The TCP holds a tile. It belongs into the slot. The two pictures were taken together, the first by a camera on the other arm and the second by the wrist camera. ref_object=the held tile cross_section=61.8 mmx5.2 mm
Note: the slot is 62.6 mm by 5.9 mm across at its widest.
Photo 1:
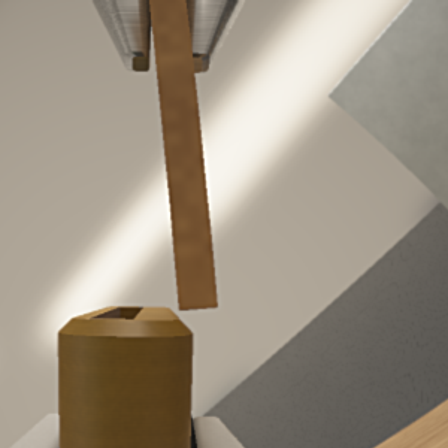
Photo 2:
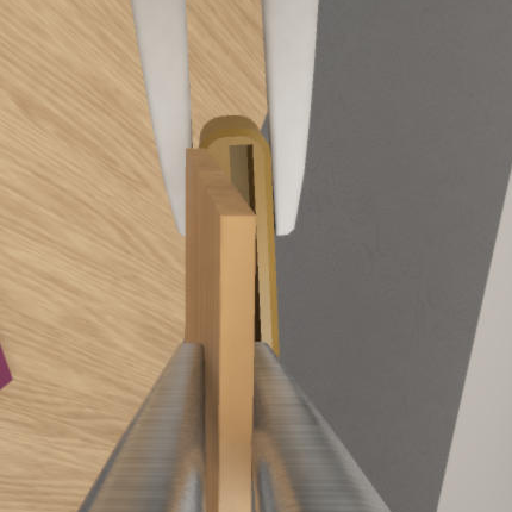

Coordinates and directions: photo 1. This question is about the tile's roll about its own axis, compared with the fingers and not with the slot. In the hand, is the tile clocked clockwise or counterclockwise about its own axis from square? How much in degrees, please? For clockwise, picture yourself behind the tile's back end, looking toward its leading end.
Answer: clockwise, 3°

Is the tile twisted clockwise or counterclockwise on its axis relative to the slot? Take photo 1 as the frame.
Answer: clockwise

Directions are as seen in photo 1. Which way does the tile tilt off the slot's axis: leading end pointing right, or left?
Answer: right

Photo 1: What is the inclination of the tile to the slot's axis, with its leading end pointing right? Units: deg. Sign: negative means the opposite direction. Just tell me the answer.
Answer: 6

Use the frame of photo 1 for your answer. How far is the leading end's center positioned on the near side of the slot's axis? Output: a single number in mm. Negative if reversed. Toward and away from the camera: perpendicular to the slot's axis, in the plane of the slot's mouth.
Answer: 0

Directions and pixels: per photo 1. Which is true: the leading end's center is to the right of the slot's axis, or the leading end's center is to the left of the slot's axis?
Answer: right

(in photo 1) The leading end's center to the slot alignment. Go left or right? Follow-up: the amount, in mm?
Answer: left, 13 mm
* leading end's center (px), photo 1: (194, 302)
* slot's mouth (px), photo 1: (124, 310)
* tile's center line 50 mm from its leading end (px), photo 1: (170, 55)
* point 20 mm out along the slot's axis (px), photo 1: (126, 206)
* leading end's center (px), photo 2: (195, 266)
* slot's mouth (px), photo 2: (246, 264)
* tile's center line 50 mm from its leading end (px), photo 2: (219, 356)
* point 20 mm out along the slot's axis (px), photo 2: (251, 293)
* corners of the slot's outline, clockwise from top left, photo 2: (229, 145), (252, 144), (263, 379), (240, 379)
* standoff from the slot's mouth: 2 mm
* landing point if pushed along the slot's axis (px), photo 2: (195, 264)
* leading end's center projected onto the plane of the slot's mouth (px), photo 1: (194, 312)
